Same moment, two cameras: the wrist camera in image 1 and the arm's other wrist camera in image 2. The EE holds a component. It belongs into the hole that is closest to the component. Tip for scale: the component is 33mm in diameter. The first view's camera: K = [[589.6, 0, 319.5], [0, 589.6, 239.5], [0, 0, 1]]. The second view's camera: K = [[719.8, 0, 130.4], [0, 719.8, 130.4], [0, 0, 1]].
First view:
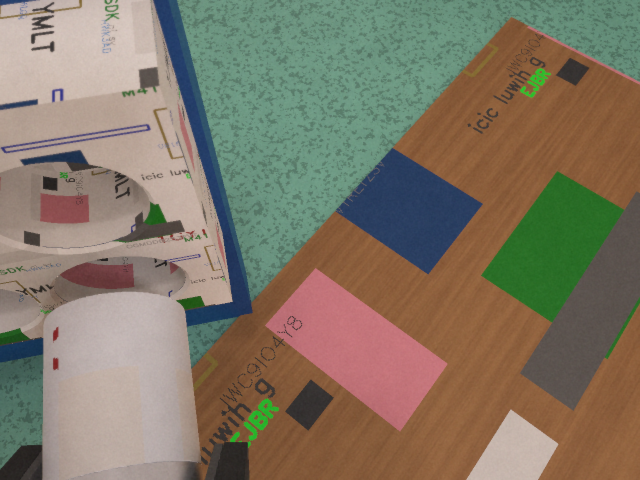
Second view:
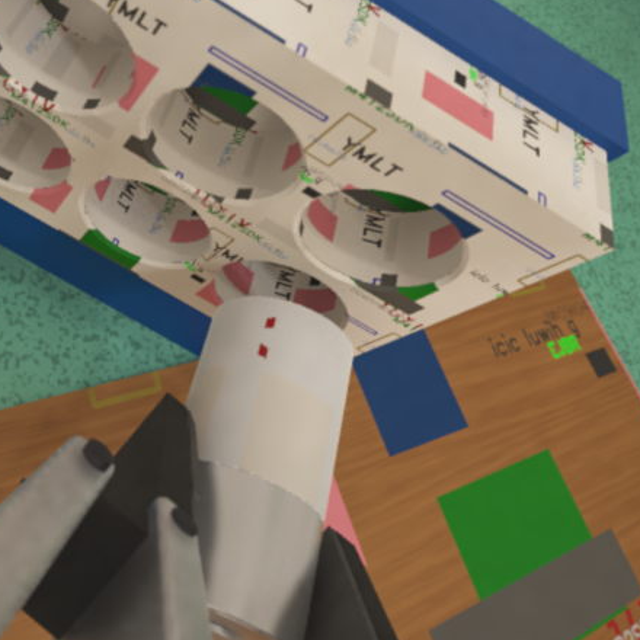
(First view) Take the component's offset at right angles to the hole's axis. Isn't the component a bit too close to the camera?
Yes
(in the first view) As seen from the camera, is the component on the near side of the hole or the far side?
near
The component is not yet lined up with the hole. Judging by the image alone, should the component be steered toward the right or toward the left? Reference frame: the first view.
Toward the right
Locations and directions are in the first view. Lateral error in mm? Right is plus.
-1.7 mm
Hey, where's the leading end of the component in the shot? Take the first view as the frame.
(117, 319)
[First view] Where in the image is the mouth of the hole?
(122, 287)
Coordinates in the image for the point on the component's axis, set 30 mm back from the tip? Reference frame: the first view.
(123, 442)
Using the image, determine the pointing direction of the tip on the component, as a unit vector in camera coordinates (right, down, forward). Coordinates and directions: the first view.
[-0.20, -0.87, 0.45]
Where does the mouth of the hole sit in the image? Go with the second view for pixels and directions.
(276, 302)
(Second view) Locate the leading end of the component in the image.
(281, 335)
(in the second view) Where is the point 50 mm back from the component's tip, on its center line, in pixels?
(225, 561)
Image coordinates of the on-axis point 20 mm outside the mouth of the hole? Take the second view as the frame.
(257, 374)
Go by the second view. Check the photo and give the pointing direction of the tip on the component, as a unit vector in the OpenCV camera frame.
[0.35, -0.70, 0.62]
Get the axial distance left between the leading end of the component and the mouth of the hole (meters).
0.0116 m
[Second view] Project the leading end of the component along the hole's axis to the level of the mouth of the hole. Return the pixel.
(291, 294)
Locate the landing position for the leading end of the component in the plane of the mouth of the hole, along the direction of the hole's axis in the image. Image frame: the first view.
(114, 277)
